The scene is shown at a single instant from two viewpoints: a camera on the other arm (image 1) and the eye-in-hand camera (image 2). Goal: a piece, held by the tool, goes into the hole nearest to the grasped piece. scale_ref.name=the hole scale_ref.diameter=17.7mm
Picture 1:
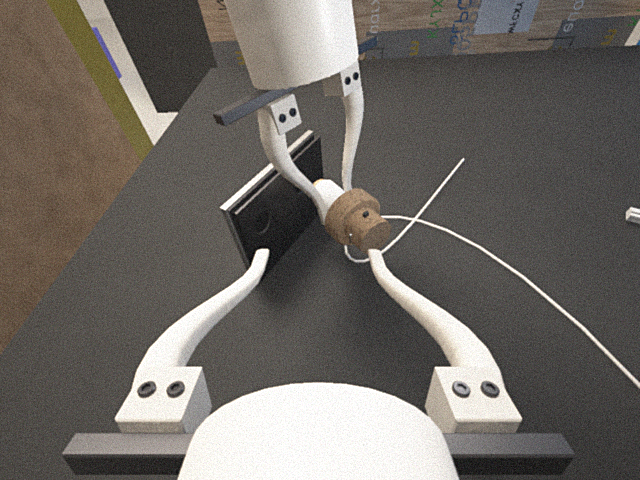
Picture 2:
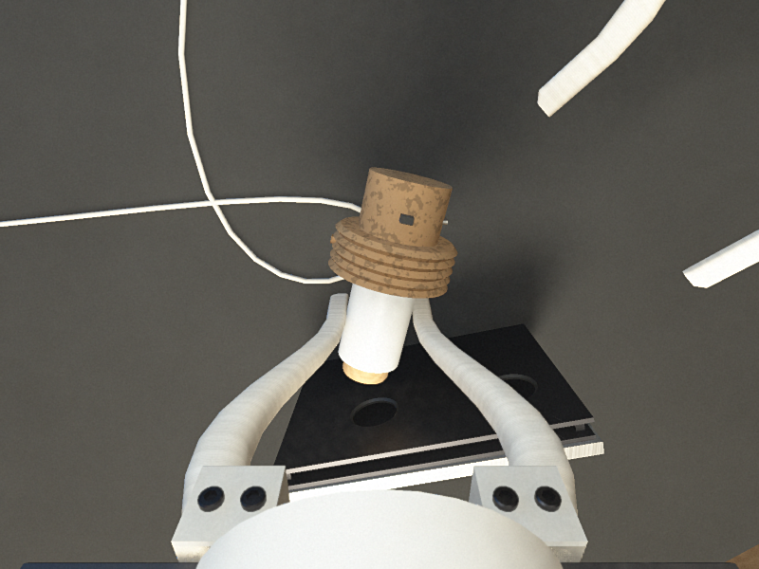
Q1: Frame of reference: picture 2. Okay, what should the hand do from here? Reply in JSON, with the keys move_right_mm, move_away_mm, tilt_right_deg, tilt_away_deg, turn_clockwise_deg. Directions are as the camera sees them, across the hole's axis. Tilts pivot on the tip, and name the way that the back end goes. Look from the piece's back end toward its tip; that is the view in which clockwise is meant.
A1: {"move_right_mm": -0.3, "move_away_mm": 2.0, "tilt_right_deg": -24, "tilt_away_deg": 7, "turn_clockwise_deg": 0}
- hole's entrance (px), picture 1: [301, 183]
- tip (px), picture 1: [318, 188]
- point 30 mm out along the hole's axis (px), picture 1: [330, 193]
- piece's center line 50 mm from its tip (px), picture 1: [355, 219]
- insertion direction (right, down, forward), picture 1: [-0.85, -0.36, 0.39]
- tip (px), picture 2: [364, 371]
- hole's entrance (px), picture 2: [374, 411]
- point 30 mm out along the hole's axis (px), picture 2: [356, 343]
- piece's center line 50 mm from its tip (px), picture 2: [394, 247]
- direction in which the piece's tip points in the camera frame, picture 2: [-0.21, 0.92, 0.33]
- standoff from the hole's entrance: 18.8 mm
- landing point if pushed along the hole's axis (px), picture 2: [375, 413]
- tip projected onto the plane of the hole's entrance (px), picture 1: [300, 182]
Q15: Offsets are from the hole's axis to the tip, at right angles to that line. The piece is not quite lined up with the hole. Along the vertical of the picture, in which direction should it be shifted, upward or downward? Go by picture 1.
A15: Downward
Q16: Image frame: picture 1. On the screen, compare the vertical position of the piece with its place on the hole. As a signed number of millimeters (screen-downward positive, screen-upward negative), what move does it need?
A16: +0.9 mm
